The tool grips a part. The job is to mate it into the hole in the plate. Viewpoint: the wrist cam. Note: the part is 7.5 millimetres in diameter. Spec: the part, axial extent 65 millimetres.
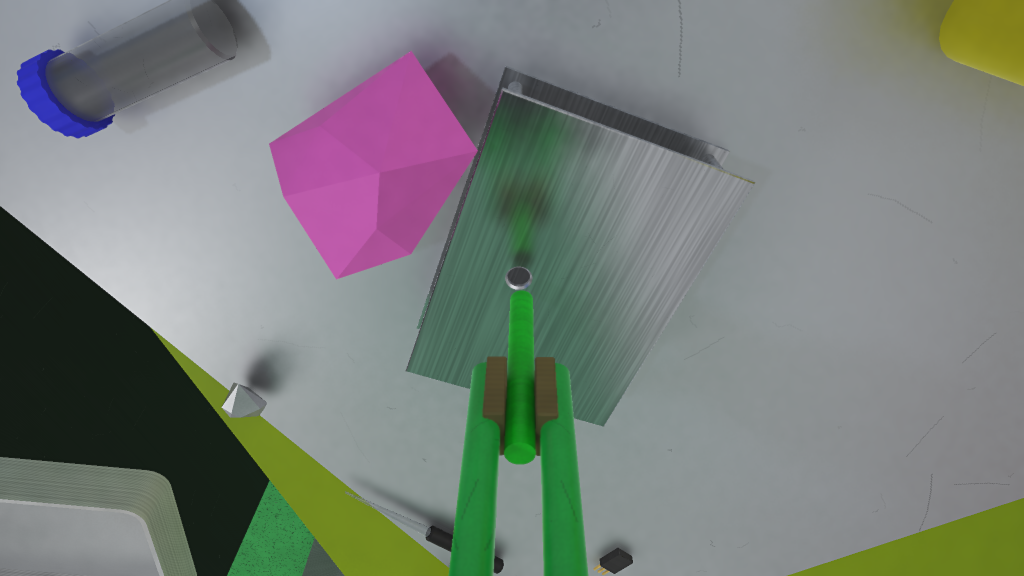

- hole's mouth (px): (518, 278)
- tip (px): (521, 300)
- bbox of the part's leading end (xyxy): [510, 290, 533, 309]
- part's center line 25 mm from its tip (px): (521, 347)
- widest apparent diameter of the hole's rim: 23 px
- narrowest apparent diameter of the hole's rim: 19 px
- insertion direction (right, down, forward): [0.02, -0.54, 0.84]
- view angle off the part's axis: 33.7°
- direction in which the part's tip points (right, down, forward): [0.02, -0.54, 0.84]
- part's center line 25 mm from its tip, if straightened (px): (521, 347)
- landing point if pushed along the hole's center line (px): (521, 278)
